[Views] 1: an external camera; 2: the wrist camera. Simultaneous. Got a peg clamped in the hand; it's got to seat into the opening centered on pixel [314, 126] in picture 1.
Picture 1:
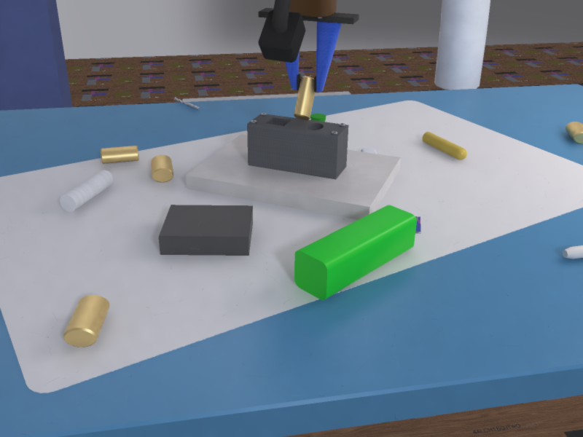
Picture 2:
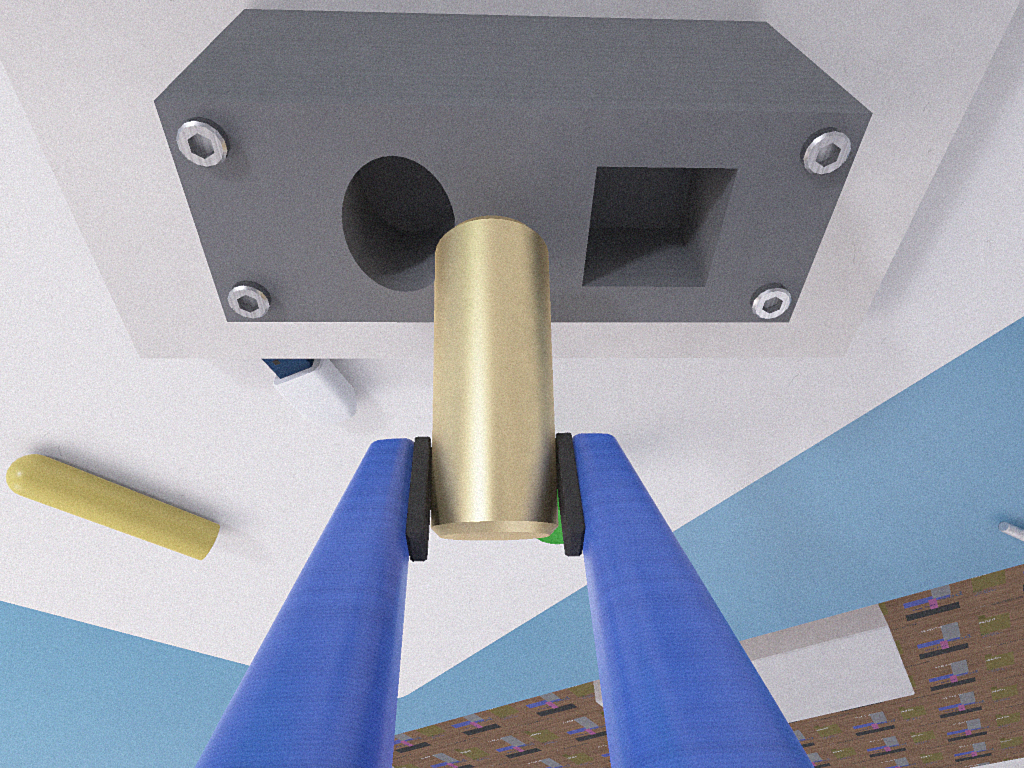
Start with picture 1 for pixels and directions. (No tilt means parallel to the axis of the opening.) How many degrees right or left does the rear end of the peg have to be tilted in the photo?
10° left.

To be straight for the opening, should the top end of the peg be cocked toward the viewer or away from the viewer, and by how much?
Toward the viewer, 29°

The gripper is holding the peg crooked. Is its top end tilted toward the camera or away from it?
away

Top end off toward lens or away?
away

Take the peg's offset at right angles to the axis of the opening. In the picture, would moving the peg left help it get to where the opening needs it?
No

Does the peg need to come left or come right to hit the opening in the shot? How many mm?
Right, 14.2 mm

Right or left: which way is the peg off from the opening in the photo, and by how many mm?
Left, 14.2 mm

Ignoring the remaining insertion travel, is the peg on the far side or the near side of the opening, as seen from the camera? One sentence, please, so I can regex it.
It is on the far side.

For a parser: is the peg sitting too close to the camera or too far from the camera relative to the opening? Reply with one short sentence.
It is too far from the camera.

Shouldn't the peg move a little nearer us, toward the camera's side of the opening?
Yes
